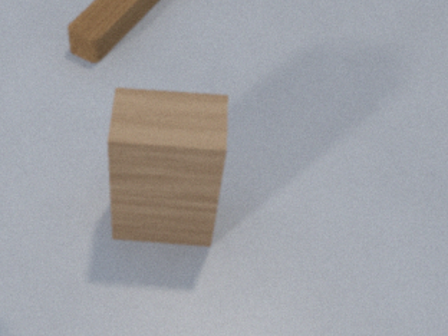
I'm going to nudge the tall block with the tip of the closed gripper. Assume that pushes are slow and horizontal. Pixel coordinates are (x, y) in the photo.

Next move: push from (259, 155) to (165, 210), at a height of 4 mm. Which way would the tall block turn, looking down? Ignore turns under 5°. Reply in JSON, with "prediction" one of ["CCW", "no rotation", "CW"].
{"prediction": "CW"}
